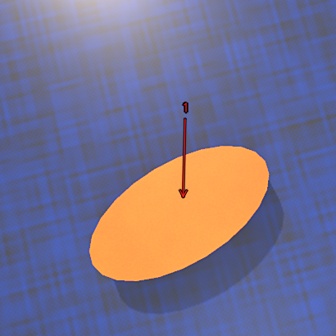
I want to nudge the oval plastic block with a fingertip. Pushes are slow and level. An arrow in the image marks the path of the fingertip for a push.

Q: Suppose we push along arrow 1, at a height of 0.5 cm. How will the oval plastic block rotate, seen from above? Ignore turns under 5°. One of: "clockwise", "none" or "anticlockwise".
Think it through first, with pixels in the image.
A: The push goes from (185, 118) to (183, 196).
In the image, it goes mostly down.
The center of mass is at (182, 212).
The push's line passes through the center of mass.
Pushing down, through the center of mass, slides it with almost no turn.
Answer: none
